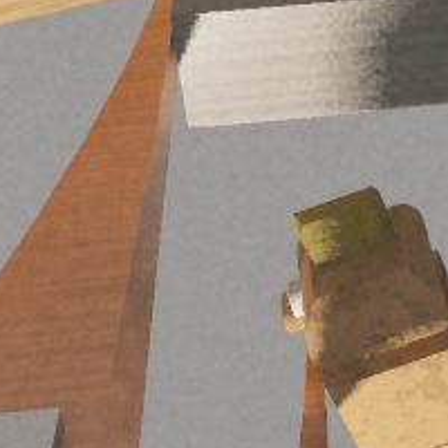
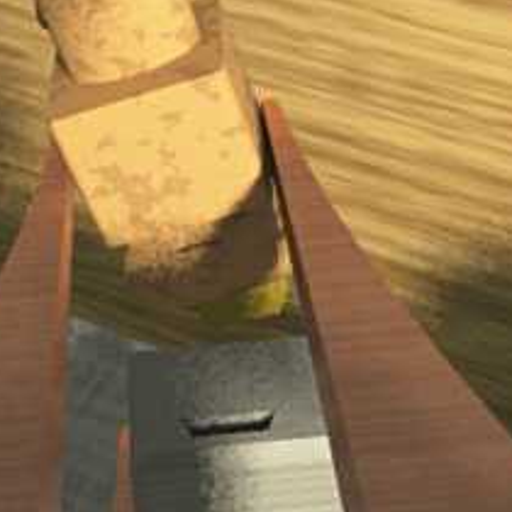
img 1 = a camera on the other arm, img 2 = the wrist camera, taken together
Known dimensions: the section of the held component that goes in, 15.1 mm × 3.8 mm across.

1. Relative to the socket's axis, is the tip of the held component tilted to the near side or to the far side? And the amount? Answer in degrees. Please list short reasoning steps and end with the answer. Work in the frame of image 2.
If it were straight, the held component would be seen about 50° from end-on
It's seen about 49° from end-on
Its rear end leans 50 - 49 = 1° to the near side, so its tip points to the far side
So: Far side, 1°
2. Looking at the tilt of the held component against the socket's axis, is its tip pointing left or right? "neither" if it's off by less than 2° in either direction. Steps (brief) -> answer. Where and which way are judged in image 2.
Tip at [244, 313]
50 mm back along its center line: [131, 46]
If it were straight, that would be at [230, 21]
The difference has a component of 100.3 px left
At about 7.52 px/mm, that's 100.3 / 7.52 = 13.3 mm
Its rear end leans asin(13.3 / 50) = 15° that way, so its tip points right
So: Right
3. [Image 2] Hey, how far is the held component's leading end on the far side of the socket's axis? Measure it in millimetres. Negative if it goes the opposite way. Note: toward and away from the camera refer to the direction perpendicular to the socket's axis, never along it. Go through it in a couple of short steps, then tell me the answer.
Image 2: tip at [244, 313], socket at [229, 424]
Image 1: tip at [333, 207], socket at [347, 93]
Let g be the gap along the axis, d the offset away from image 2's camera, and s the offset to the right in image 2
s ≈ 3.5 mm
In image 2 it looks 16.3 mm out along the axis: 0.7 g + 0.71 d - 0.01 s = 16.3
In image 1 it looks 17.7 mm out along the axis: 0.78 g - 0.63 d + 0.05 s = 17.7
Solving: g = 22.9 mm, d = 0.5 mm
So: 0.5
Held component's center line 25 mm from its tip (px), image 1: [380, 308]
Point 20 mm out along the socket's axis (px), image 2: [223, 330]
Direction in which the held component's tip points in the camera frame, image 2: [0.32, 0.80, 0.50]
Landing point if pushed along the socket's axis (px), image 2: [250, 421]
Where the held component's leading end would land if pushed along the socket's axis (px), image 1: [323, 95]
